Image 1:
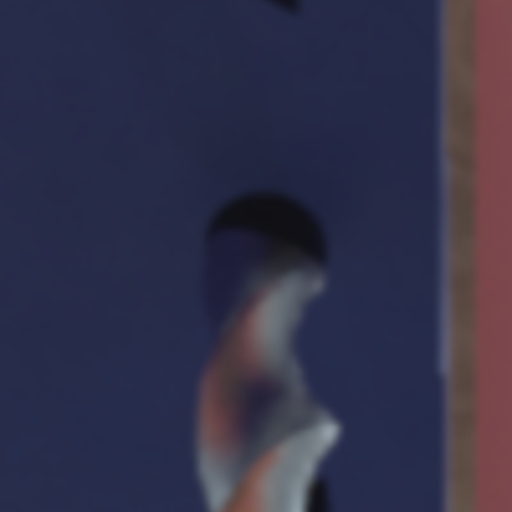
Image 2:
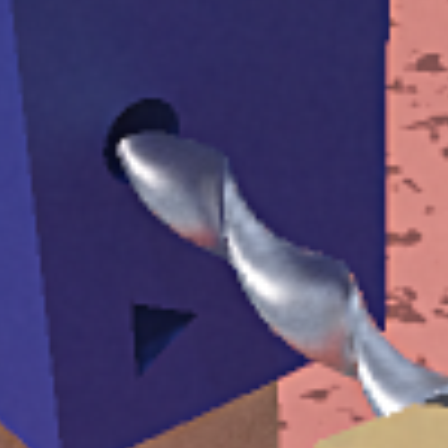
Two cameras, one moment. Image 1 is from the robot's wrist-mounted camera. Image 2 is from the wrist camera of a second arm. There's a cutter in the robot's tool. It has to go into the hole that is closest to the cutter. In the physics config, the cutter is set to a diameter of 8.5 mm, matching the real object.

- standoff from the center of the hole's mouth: 2 mm
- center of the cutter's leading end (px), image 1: [263, 261]
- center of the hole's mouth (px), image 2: [141, 141]
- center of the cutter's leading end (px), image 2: [154, 150]
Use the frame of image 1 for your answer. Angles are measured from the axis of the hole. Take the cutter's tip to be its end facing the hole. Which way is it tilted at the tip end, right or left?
left
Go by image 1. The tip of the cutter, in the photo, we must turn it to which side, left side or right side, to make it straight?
right
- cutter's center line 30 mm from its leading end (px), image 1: [268, 482]
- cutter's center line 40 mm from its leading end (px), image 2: [385, 369]
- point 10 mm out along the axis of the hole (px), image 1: [253, 316]
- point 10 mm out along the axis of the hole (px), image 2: [202, 184]
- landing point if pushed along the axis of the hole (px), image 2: [141, 141]
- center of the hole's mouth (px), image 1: [265, 248]
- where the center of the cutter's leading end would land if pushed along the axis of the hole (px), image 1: [265, 248]
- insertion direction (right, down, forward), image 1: [0.07, -0.23, 0.97]
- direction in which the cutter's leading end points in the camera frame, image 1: [-0.02, -0.20, 0.98]
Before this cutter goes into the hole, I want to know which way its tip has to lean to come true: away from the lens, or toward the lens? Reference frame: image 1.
Toward the lens
